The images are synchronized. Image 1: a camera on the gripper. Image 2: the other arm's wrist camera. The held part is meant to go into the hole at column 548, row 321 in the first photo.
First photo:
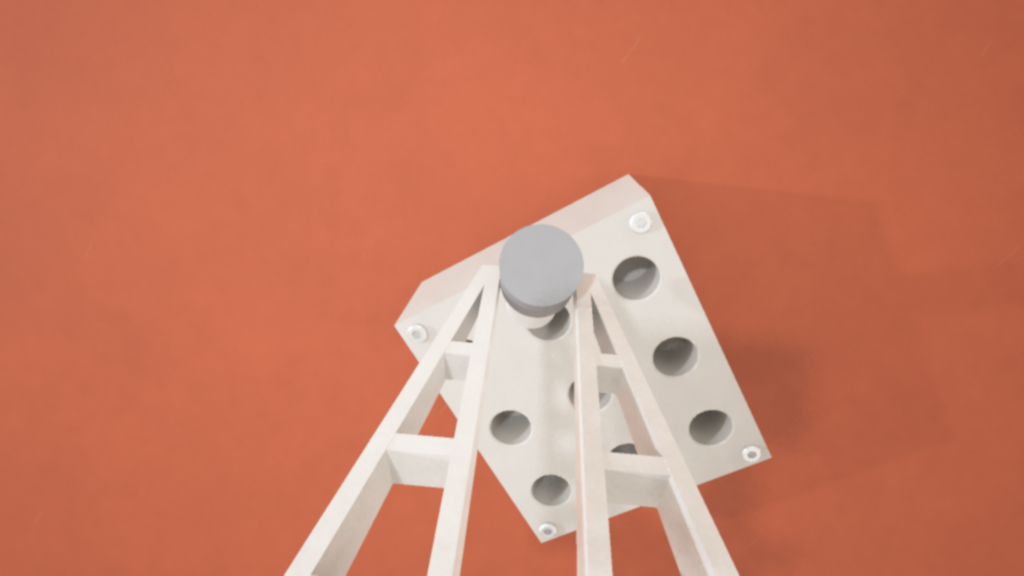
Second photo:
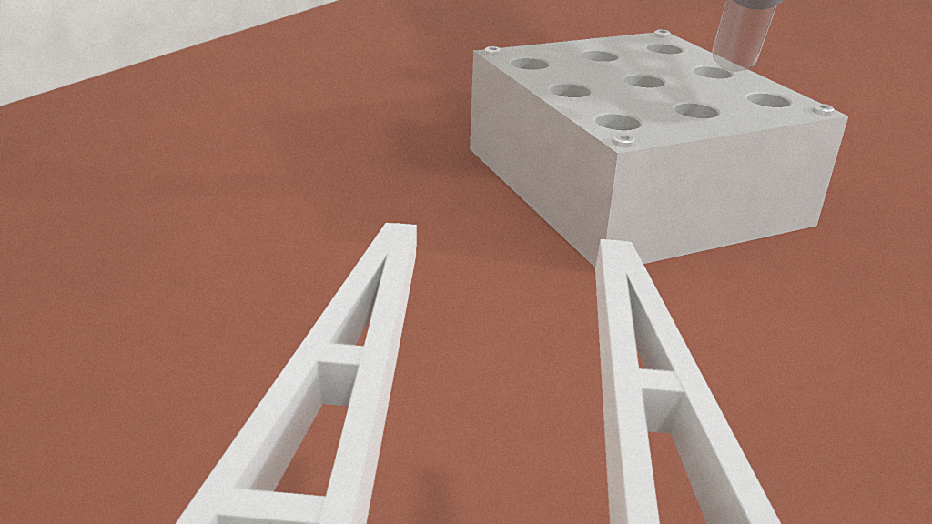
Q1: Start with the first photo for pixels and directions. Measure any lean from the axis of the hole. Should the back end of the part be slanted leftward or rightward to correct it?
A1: It should be slanted leftward.

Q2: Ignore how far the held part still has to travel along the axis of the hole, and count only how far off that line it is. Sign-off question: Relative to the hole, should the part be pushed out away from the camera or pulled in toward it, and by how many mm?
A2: Out away from the camera, 14.9 mm

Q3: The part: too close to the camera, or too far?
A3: Too close

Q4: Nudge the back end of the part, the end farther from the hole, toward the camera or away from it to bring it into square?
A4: Away from it

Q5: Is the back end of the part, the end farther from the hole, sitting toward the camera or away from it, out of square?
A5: Toward the camera

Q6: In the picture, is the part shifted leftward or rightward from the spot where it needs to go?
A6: It's shifted leftward.
